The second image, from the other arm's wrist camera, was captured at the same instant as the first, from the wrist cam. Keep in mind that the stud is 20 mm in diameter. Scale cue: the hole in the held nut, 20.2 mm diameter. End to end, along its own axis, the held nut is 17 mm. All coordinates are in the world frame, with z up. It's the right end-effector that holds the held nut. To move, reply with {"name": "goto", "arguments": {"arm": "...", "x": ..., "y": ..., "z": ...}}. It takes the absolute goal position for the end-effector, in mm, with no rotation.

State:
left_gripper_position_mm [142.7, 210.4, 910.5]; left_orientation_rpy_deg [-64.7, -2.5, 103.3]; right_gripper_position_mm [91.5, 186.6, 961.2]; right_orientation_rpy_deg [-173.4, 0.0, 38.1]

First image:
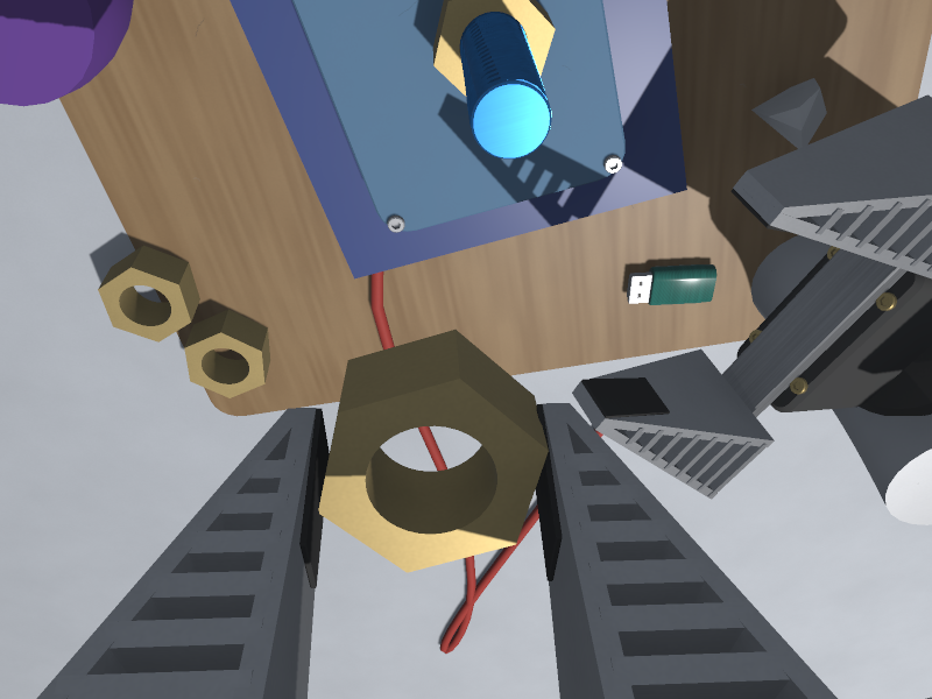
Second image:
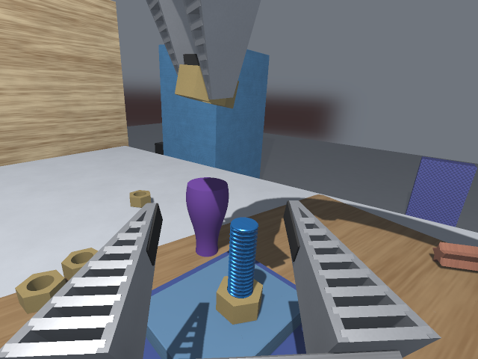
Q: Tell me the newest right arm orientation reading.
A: [-173.4, 0.0, 38.1]
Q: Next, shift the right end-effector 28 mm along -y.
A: {"name": "goto", "arguments": {"arm": "right", "x": 91.5, "y": 158.6, "z": 961.2}}
